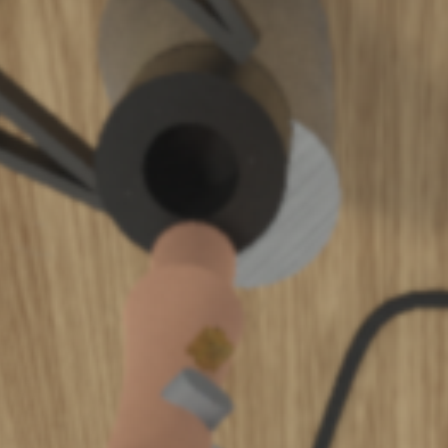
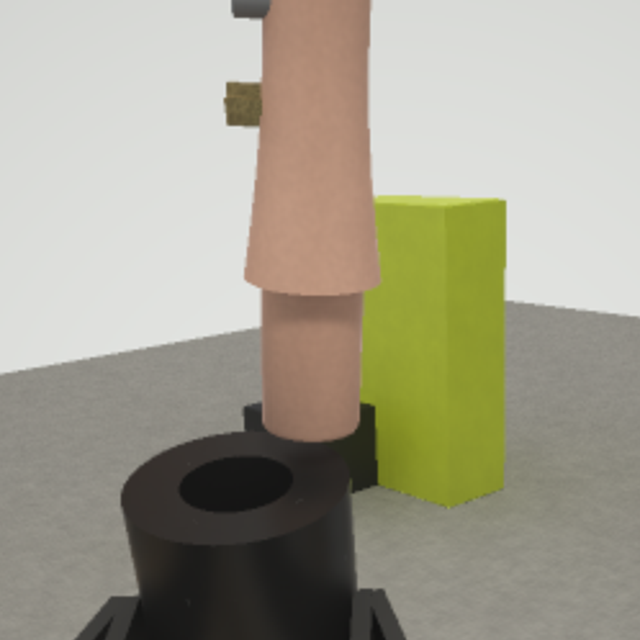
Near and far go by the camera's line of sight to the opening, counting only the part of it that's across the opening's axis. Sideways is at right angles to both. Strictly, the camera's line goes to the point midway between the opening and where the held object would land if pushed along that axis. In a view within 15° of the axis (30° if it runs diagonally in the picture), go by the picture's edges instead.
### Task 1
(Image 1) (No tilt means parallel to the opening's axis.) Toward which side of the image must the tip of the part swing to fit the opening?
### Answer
Right
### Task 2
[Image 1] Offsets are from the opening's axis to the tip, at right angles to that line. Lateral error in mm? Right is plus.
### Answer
4 mm
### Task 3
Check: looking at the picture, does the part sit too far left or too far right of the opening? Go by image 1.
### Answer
Too far right
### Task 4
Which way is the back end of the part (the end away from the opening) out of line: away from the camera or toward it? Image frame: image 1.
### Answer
Away from the camera
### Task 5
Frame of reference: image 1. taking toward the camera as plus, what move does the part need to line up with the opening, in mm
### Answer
+10 mm
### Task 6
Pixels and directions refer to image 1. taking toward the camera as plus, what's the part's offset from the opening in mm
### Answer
-10 mm
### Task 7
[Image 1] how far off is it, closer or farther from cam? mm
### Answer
farther, 10 mm
